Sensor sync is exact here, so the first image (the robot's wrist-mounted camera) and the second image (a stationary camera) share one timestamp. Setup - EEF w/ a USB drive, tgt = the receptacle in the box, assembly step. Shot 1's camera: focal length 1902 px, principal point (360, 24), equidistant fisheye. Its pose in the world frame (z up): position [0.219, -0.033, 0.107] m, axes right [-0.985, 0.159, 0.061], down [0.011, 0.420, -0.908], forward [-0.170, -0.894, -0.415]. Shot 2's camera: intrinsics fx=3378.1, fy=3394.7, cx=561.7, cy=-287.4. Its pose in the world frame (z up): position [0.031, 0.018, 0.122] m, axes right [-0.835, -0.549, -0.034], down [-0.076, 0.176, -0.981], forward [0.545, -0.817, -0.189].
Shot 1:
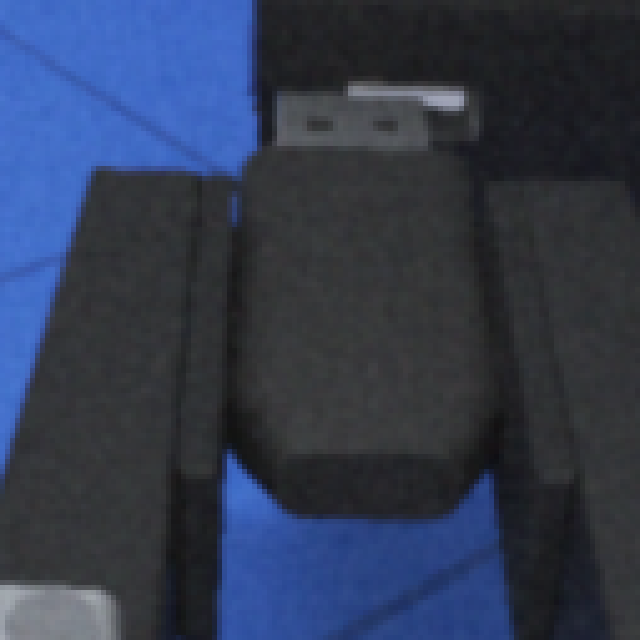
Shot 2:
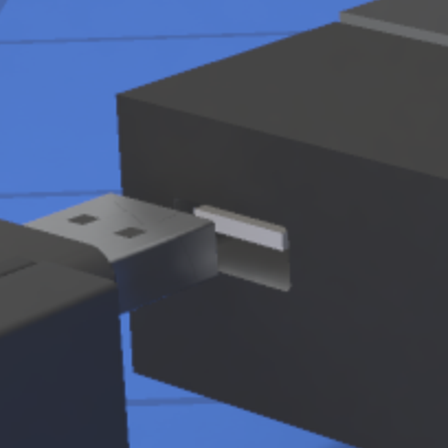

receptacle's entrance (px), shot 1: (405, 112)
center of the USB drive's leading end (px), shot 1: (349, 117)
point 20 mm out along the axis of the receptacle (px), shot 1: (418, 236)
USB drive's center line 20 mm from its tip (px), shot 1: (356, 244)
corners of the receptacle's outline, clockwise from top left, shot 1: (331, 82), (482, 88), (477, 141), (328, 136)
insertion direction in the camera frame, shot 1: [-0.03, -0.42, 0.91]
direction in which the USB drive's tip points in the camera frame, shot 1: [-0.03, -0.42, 0.91]
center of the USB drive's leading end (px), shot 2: (164, 233)
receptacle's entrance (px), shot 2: (231, 243)
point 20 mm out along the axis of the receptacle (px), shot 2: (28, 322)
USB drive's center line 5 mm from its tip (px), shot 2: (115, 252)
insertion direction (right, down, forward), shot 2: [0.65, -0.16, 0.74]
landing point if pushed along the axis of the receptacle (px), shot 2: (188, 224)
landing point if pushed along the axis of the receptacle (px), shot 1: (349, 104)
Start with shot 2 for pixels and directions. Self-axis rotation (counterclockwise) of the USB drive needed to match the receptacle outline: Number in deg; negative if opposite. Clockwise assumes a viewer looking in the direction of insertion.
-1
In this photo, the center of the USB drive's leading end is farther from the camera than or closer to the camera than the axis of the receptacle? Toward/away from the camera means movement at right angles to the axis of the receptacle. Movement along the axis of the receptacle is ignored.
farther
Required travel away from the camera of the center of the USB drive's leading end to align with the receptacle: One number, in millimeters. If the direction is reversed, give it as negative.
-4
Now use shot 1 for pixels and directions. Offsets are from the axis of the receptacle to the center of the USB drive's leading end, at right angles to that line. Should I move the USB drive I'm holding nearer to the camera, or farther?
I should move it farther.
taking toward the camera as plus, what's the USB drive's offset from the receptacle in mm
+1 mm
